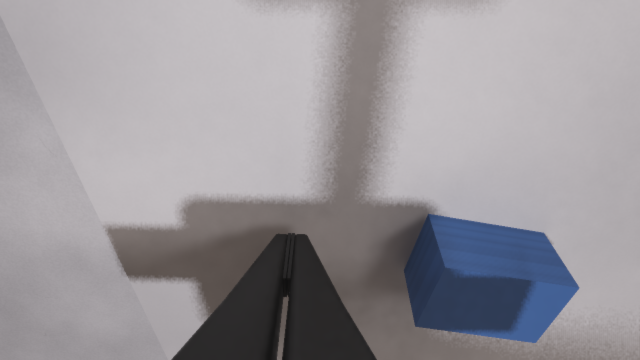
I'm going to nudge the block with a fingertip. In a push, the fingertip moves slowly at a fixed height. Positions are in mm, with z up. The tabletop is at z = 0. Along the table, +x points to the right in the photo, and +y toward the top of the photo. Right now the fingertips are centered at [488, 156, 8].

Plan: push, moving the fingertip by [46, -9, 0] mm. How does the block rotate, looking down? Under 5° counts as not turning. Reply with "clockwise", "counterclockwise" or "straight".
straight

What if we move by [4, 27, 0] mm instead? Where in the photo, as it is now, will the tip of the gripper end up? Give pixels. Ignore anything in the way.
[301, 171]

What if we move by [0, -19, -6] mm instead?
[295, 268]

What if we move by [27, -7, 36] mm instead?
[385, 356]

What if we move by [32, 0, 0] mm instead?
[390, 242]
